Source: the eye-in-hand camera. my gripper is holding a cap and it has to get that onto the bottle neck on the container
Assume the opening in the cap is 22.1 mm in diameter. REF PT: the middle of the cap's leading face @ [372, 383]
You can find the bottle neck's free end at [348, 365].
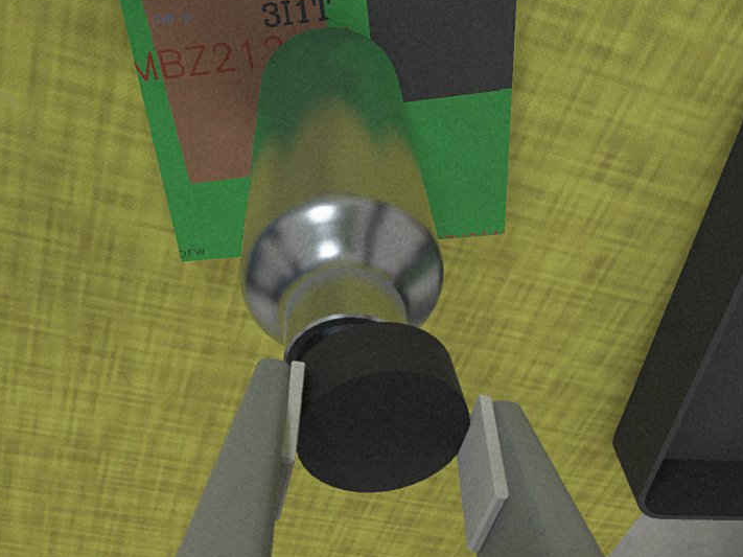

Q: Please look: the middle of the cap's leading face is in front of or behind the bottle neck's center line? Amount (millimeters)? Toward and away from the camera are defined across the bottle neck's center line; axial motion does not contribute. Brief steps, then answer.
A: Leading end at [372, 383], bottle neck at [348, 365]
Gap along the axis ≈ 3.8 mm
Pushed straight on, it lands at [371, 368]
Its miss has a component of 4.4 px away from the viewer
Scale that way ≈ 4.44 px/mm
Offset = 4.4 / 4.44 = 1.0 mm
=> Behind, 1.0 mm

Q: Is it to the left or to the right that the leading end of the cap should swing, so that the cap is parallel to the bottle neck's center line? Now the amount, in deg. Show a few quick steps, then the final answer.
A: Leading end at [372, 383]
10 mm back along its center line: [382, 429]
If it were straight, that would be at [377, 429]
The difference has a component of 4.9 px to the right
At about 6.52 px/mm, that's 4.9 / 6.52 = 0.8 mm
Its back end leans asin(0.8 / 10) = 5° that way, so its leading end points to the left
=> Right, 5°

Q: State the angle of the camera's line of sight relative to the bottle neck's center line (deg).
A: 42°

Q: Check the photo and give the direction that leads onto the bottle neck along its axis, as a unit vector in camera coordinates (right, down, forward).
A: [-0.06, -0.57, 0.82]

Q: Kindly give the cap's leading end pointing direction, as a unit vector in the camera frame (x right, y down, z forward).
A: [-0.14, -0.59, 0.80]

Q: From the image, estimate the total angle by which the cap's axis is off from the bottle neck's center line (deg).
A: 5°
